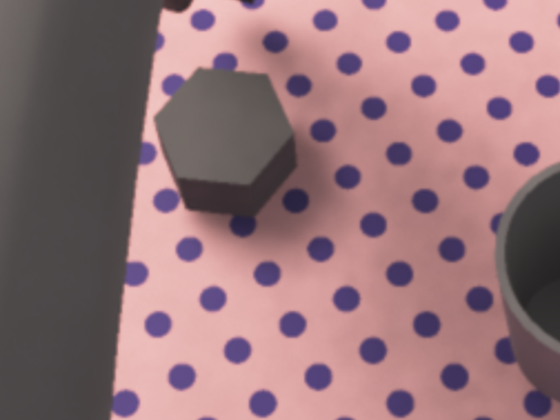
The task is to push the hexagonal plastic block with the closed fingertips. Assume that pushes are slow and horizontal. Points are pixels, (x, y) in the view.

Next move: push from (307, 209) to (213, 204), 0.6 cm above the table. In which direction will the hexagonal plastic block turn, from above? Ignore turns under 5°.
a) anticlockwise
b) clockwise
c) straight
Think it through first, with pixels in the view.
In the view, it goes mostly left.
The center of mass is at (226, 142). Projected to the push's height, it's at (228, 153).
The push's line passes below the center of mass.
Pushing left, below the center of mass, turns it clockwise.
Answer: b
